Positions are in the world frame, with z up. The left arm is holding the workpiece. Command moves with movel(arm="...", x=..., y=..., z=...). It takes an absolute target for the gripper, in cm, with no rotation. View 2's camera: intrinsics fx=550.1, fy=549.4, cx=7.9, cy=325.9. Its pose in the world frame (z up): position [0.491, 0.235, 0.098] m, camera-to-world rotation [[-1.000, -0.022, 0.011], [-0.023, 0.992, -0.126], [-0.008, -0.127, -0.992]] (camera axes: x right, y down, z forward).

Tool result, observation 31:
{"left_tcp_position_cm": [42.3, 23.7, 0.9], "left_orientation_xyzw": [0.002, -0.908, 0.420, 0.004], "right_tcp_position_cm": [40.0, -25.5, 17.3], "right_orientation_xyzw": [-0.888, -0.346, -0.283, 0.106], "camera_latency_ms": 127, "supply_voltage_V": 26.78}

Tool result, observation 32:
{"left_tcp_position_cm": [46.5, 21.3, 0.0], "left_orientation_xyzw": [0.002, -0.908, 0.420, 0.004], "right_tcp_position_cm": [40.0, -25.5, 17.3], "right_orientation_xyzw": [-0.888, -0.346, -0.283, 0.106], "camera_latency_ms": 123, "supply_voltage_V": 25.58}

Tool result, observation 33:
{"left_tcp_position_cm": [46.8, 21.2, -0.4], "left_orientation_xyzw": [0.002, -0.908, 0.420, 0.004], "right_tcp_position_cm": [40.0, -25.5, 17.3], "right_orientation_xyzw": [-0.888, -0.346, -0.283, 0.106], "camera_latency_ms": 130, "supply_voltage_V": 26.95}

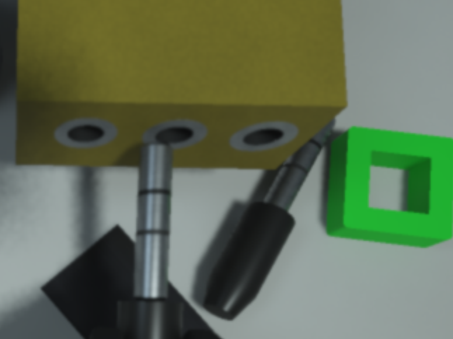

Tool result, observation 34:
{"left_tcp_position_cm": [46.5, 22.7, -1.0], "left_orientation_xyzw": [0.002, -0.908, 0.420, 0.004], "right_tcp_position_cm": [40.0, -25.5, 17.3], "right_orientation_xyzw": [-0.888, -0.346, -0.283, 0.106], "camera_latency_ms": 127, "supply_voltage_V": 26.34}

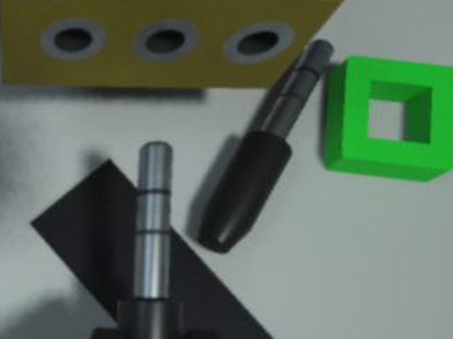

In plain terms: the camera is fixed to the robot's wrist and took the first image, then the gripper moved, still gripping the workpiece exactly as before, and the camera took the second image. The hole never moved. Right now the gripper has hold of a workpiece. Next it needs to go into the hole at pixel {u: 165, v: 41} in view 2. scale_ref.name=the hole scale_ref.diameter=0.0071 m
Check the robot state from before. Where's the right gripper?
[40.0, -25.5, 17.3]
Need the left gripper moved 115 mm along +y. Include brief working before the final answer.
Now at [46.5, 22.7, -1.0]
Move by [0.0, 11.5, 0.0]
x: 46.5 + 0.0 = 46.5
y: 22.7 + 11.5 = 34.2
z: -1.0 + 0.0 = -1.0
So: movel(arm="left", x=46.5, y=34.2, z=-1.0)
